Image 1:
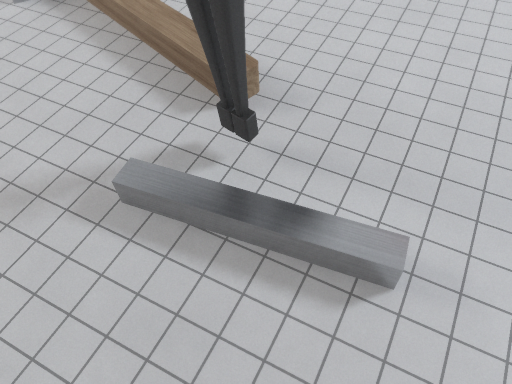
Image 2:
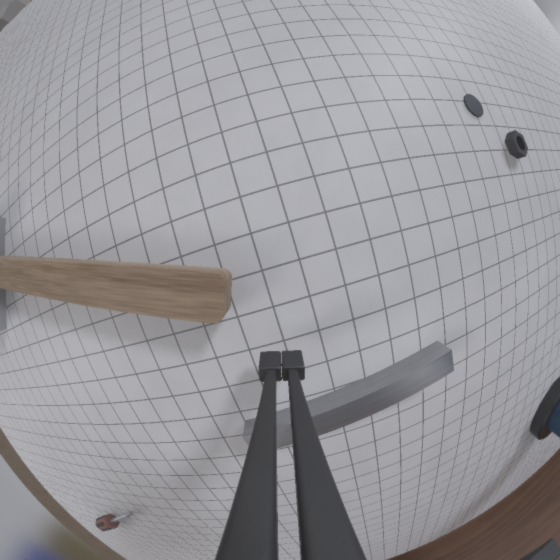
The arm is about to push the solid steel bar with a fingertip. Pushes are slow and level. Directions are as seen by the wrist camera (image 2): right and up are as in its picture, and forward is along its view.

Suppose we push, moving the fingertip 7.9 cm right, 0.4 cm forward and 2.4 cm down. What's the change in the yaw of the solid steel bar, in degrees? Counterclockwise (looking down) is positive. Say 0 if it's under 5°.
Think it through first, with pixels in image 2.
The push goes from [281, 357] to [413, 385].
In image 2, it goes mostly right.
The center of mass is at [352, 403]. Projected to the push's height, it's at [354, 407].
The push's line passes above the center of mass.
Pushing right, above the center of mass, turns it clockwise.
Answer: -14
